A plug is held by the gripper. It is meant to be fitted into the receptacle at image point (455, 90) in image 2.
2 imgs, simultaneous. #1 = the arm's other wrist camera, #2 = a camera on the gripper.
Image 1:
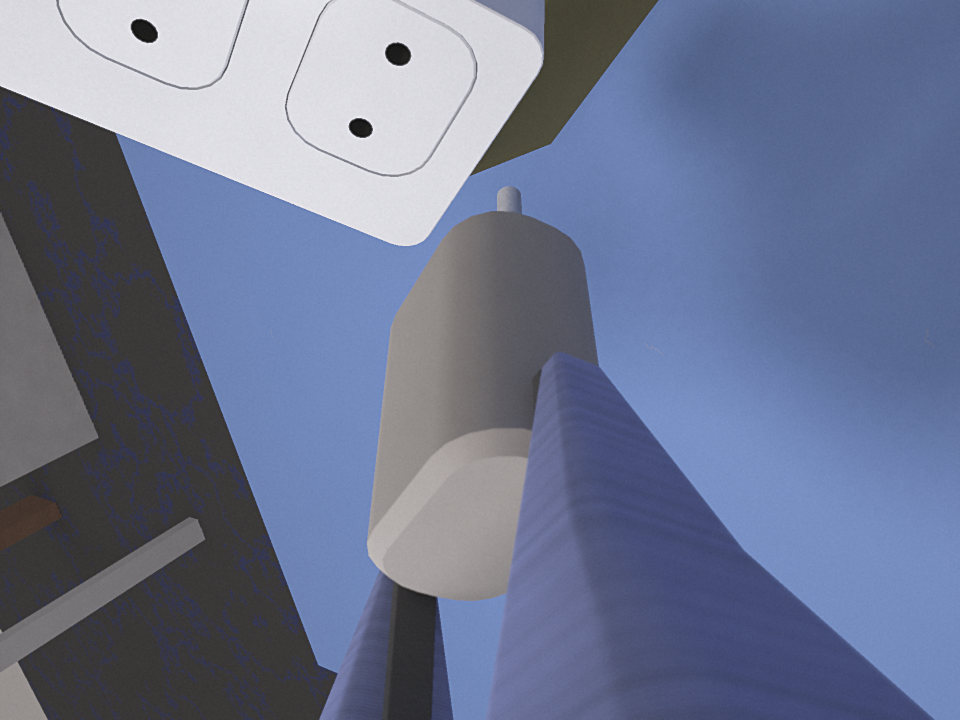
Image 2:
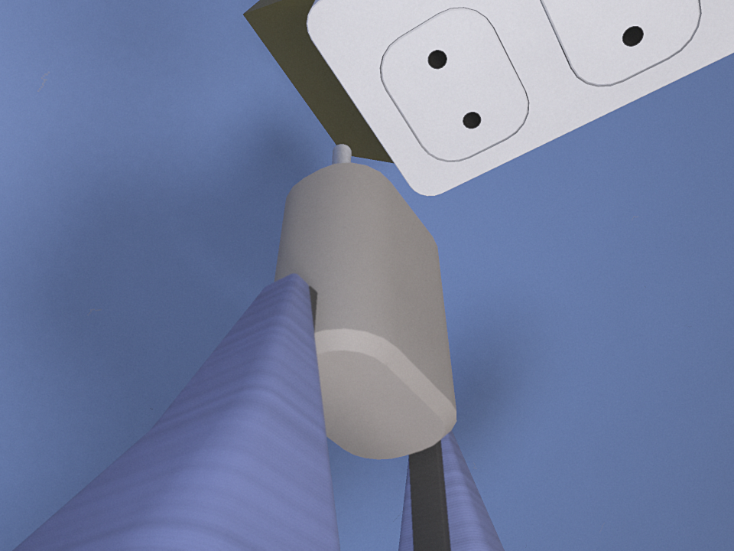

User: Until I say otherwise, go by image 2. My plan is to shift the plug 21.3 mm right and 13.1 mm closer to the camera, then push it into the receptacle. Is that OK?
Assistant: Not yet. Tilt the plug's rear end 5° left and 6° closer to the camera, pivoting on its tip. Then make that move, and guide it straight in.
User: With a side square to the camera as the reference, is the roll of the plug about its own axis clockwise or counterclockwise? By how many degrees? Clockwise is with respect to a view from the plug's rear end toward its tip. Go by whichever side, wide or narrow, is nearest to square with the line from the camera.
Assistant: Counterclockwise, 33°
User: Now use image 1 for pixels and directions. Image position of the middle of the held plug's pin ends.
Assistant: [483, 233]
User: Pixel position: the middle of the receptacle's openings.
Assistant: [378, 92]
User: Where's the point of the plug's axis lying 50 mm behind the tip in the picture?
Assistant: [484, 442]
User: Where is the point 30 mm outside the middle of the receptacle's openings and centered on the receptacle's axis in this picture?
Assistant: [355, 197]
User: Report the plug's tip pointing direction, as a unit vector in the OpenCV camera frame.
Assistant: [0.00, -0.71, 0.70]
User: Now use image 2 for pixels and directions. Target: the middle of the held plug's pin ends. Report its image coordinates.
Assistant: [364, 178]
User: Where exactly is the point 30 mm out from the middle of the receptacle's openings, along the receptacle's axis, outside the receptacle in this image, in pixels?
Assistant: [458, 145]
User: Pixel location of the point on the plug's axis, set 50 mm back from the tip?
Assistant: [363, 338]
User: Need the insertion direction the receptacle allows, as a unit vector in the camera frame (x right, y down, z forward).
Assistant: [0.08, -0.63, 0.77]
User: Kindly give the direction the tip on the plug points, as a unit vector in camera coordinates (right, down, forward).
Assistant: [0.00, -0.71, 0.70]
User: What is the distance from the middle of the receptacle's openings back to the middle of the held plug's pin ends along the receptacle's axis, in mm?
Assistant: 24.5 mm
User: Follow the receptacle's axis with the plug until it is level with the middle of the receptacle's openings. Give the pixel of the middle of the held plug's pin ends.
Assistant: [371, 132]
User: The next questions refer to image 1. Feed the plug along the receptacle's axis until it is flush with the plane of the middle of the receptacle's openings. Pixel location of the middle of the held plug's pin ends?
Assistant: [490, 149]
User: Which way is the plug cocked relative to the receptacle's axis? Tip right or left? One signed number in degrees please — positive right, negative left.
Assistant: -2
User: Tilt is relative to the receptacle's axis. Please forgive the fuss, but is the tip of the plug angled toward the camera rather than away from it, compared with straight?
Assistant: No
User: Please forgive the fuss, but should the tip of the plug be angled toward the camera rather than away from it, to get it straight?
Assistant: Yes
